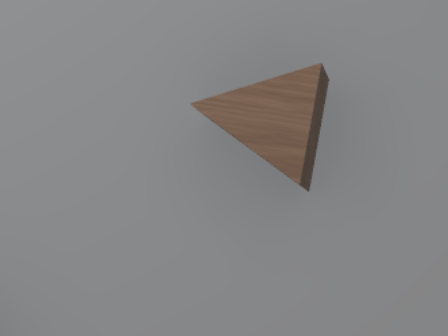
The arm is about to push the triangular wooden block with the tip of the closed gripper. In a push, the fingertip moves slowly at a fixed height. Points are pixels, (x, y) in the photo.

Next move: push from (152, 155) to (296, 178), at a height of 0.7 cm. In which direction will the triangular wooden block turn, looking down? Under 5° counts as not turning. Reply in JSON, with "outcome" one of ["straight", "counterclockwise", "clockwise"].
{"outcome": "counterclockwise"}

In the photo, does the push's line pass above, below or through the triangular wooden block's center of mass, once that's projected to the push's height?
Below it

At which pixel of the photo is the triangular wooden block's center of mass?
(276, 123)

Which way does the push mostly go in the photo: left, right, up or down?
right
